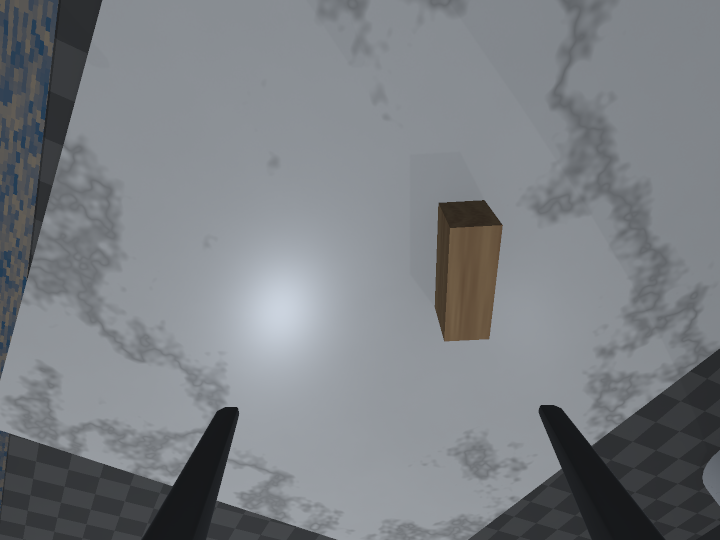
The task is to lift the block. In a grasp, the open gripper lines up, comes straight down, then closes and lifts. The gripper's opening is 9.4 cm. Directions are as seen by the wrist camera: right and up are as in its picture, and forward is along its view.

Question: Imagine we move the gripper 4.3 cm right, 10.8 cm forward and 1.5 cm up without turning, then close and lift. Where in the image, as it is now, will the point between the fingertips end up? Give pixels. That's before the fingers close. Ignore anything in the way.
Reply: (452, 321)

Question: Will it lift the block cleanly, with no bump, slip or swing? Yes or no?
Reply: No

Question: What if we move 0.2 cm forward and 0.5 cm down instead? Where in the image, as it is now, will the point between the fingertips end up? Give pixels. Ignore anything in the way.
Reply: (388, 424)

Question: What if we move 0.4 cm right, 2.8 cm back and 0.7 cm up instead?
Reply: (414, 418)
